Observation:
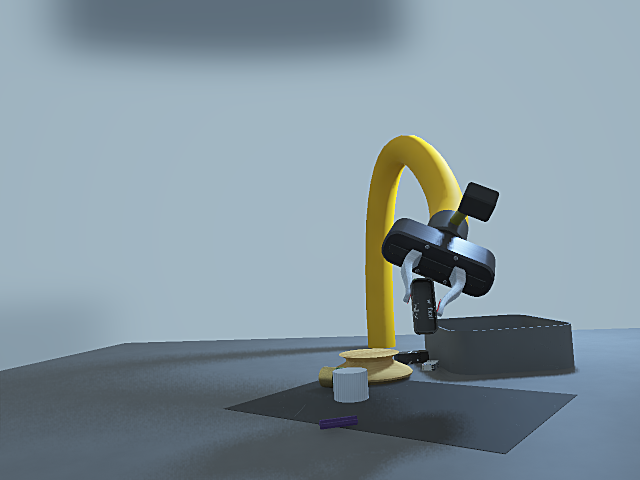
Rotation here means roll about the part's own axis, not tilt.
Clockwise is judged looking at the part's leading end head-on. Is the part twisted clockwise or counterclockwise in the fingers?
Counterclockwise

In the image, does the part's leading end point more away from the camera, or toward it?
Toward

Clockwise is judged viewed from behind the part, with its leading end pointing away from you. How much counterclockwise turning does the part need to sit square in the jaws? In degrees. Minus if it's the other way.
26.5
